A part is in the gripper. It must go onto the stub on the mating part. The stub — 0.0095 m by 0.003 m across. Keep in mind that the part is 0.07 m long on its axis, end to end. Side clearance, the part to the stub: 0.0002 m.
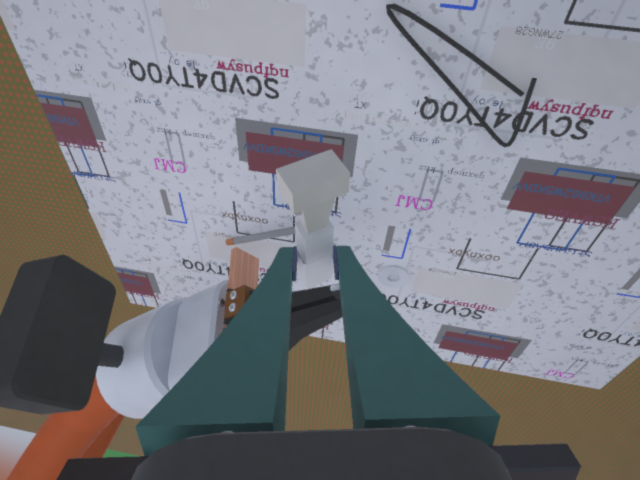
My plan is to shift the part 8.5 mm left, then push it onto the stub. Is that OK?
No. That move goes the wrong way. Tilt the part's back end 17° left and 5° toward the bottom of the picture, pivoting on its leading end. Roll it 26° clockwise, as seen from its back end. Move the part 8.5 mm right. Then slide it straight on.

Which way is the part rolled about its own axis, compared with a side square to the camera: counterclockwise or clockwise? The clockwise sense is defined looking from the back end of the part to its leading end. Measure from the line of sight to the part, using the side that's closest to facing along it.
Counterclockwise

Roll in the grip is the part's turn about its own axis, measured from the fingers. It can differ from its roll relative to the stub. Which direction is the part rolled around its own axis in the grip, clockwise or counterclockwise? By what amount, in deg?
Counterclockwise, 26°
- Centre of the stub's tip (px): [339, 286]
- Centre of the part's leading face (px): [315, 278]
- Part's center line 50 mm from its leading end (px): [313, 209]
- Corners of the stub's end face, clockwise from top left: [330, 285], [348, 282], [349, 287], [330, 291]
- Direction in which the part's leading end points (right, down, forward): [0.00, 0.59, 0.81]
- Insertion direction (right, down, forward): [0.29, 0.50, 0.81]
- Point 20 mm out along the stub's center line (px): [328, 268]
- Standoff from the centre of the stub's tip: 12.7 mm
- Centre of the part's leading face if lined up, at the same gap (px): [332, 275]
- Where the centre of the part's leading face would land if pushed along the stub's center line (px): [323, 288]
